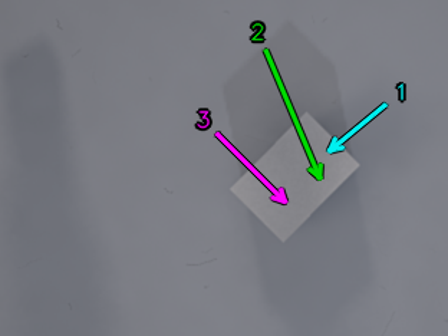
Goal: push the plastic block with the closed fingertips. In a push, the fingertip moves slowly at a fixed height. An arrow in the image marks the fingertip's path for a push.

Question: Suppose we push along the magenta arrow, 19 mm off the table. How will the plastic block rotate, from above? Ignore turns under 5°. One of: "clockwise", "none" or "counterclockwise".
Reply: counterclockwise
